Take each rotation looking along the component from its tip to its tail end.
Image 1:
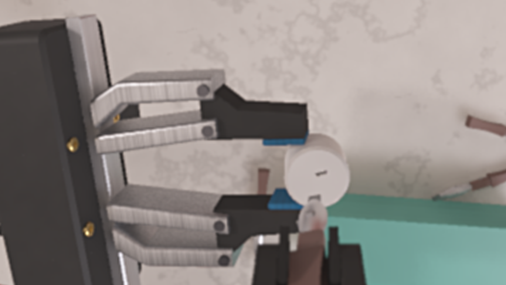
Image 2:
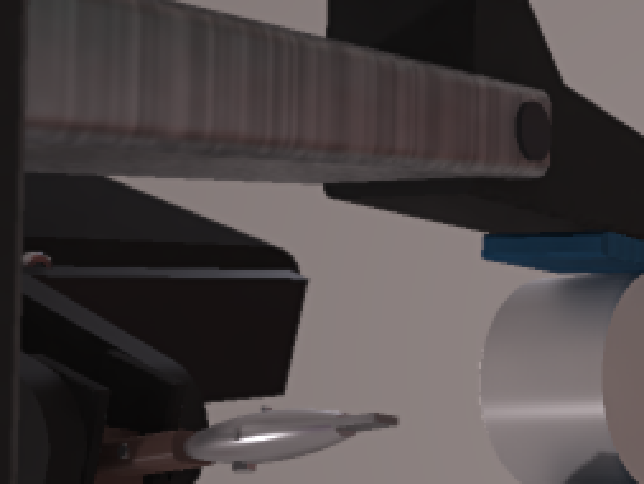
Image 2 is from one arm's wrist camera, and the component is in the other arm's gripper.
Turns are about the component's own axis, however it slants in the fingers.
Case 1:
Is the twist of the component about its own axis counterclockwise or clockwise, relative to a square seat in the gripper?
clockwise
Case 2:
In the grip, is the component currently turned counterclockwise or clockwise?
clockwise
